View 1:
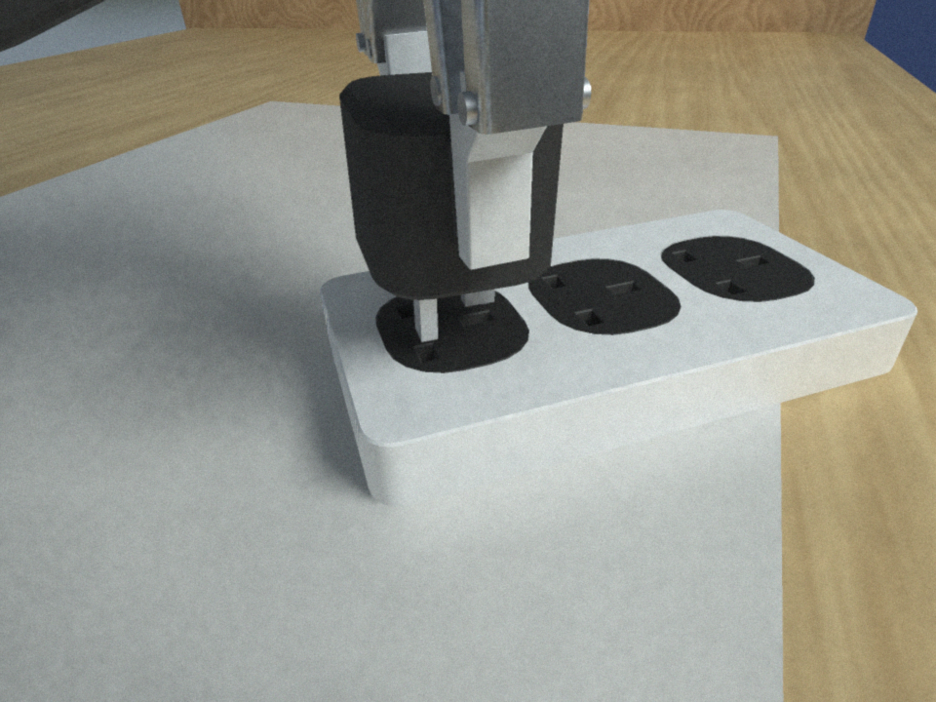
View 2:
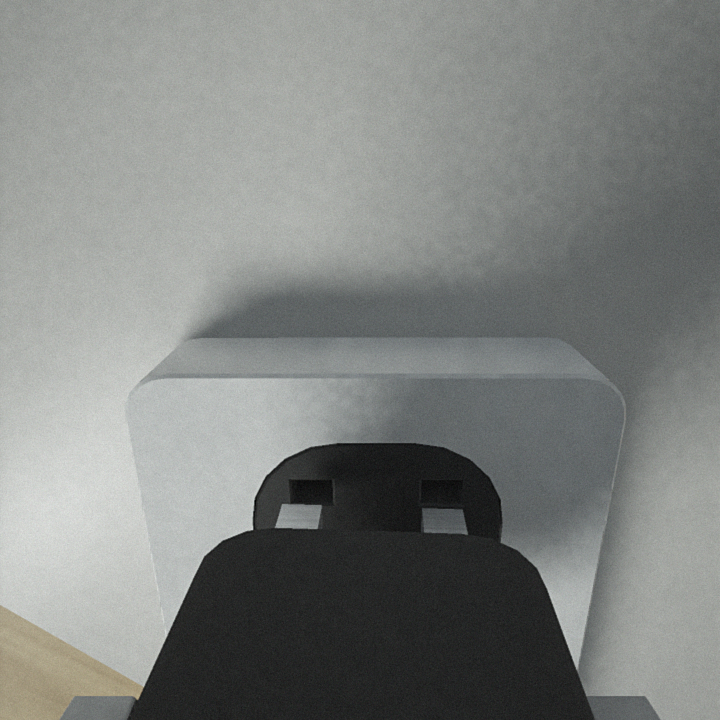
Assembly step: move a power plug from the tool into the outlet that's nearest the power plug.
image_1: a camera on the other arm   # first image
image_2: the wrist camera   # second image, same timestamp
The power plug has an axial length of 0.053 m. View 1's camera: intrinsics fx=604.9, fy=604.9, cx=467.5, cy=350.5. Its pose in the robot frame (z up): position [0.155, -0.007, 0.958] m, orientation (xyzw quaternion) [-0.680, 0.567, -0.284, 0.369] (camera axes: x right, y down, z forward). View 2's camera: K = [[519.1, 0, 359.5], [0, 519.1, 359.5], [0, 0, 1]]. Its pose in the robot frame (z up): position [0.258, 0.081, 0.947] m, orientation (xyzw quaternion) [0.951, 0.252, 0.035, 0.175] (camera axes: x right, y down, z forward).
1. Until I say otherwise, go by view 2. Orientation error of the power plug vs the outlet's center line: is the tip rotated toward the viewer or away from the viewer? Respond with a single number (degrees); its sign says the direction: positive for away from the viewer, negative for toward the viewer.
-1

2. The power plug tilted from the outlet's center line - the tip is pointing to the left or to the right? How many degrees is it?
Right, 2°

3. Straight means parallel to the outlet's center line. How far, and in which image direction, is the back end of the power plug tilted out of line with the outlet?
2° to the left

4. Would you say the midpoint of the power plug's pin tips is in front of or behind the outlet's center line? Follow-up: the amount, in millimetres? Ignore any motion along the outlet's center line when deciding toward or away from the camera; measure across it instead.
0.0 mm

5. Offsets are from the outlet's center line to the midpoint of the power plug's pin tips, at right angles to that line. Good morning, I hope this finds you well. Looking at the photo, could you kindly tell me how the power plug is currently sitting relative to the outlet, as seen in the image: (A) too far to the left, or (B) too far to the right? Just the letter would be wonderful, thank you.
A

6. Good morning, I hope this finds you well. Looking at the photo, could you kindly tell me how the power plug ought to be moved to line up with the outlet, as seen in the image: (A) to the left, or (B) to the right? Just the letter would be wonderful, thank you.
B
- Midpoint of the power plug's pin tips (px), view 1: (450, 306)
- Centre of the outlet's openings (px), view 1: (450, 323)
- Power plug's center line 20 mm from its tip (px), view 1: (449, 236)
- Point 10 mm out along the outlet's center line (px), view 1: (448, 290)
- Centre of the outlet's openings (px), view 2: (376, 538)
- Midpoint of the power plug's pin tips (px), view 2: (371, 561)
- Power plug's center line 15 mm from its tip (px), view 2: (368, 640)
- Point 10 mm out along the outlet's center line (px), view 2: (377, 580)
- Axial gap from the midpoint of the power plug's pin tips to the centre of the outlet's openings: 5.7 mm
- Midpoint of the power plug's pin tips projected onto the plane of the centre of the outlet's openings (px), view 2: (371, 538)
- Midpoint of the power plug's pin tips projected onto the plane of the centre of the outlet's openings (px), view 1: (451, 325)
